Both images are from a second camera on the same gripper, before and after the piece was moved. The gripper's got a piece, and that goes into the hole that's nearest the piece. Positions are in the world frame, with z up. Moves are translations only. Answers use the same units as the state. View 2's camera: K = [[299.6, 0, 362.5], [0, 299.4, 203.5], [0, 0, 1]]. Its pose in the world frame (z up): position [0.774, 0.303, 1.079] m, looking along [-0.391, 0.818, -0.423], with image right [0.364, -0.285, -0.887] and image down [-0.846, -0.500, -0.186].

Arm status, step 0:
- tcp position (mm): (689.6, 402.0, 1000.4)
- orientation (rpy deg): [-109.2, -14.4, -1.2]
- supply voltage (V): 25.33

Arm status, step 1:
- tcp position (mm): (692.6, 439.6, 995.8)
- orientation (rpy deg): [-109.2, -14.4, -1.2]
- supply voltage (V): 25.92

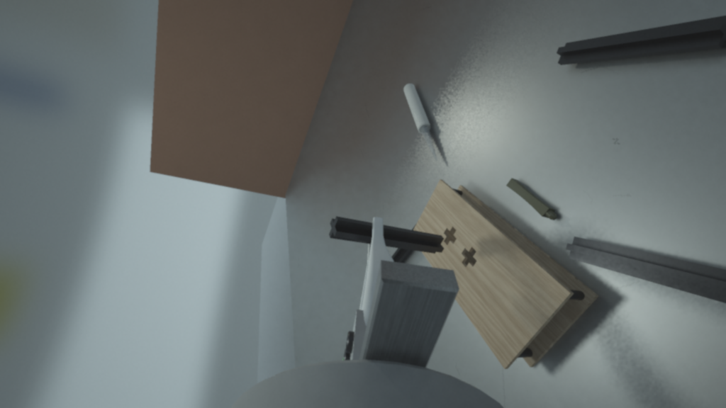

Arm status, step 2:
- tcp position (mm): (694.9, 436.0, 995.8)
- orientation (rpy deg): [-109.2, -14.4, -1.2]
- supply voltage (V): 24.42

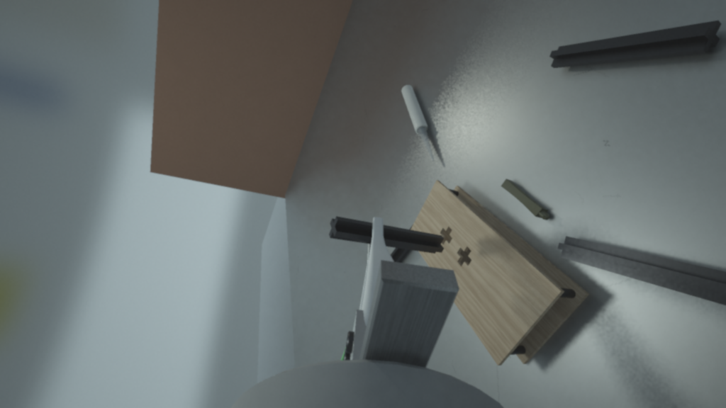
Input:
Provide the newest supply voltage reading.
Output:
24.42 V
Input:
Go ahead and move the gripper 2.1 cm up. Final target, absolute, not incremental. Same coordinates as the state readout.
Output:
(694.9, 436.0, 1016.8)
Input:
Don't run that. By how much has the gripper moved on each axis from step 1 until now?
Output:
(2.3, -3.6, 0.0)
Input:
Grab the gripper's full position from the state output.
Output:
(694.9, 436.0, 995.8)
